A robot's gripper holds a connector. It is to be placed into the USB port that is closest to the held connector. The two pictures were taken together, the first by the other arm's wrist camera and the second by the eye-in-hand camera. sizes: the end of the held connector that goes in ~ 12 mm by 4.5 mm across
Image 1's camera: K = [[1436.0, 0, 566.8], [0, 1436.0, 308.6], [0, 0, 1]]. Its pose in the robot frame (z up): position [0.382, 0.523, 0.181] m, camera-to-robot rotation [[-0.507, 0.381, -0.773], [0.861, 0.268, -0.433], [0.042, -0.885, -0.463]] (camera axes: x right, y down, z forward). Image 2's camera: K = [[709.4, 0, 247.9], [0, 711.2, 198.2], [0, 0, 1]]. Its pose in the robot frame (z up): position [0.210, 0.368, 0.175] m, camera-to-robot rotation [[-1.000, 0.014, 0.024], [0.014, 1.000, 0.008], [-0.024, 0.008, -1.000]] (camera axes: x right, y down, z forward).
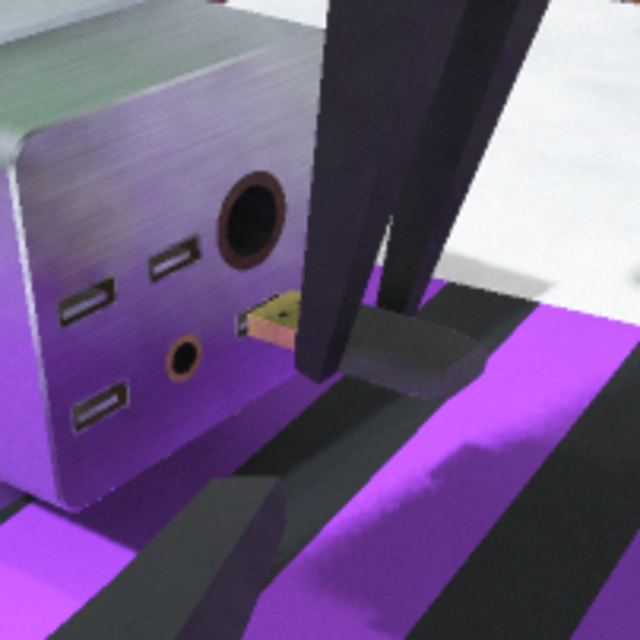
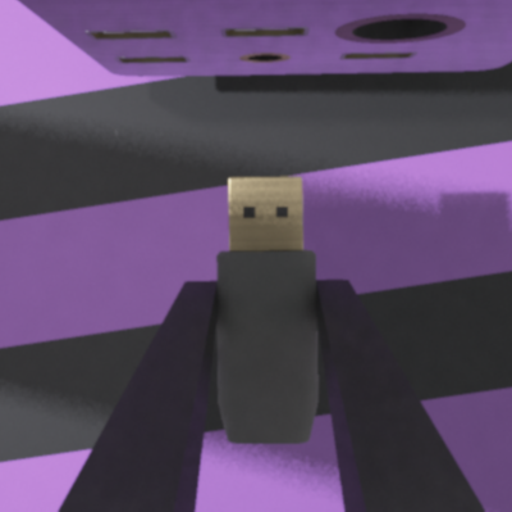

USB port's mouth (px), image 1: (174, 259)
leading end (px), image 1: (270, 312)
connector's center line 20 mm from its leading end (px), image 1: (358, 339)
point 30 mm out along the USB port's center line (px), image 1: (300, 301)
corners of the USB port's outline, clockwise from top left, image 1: (149, 258), (197, 235), (199, 259), (151, 283)
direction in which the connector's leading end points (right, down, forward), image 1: [-0.86, -0.23, 0.45]
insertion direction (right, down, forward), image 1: [-0.86, -0.27, 0.43]
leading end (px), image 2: (265, 177)
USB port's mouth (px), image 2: (264, 32)
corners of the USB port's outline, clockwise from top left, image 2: (224, 29), (305, 28), (303, 35), (226, 36)
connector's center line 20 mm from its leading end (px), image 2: (266, 299)
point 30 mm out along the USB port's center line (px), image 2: (267, 221)
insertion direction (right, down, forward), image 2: [-0.01, -1.00, -0.01]
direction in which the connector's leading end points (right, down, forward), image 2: [-0.01, -1.00, 0.03]
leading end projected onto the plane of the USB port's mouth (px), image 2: (263, 38)
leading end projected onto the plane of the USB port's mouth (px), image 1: (175, 279)
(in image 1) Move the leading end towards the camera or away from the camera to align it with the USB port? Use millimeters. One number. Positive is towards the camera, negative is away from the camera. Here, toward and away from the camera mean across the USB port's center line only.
2
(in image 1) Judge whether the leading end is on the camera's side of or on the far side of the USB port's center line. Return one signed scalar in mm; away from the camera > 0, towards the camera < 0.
2
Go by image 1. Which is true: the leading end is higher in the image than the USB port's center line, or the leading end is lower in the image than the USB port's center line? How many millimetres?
4 mm lower
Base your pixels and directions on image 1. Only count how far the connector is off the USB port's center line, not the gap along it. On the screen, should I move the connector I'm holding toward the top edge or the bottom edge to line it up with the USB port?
top
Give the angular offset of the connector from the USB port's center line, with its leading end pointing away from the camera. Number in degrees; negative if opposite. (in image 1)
1.4
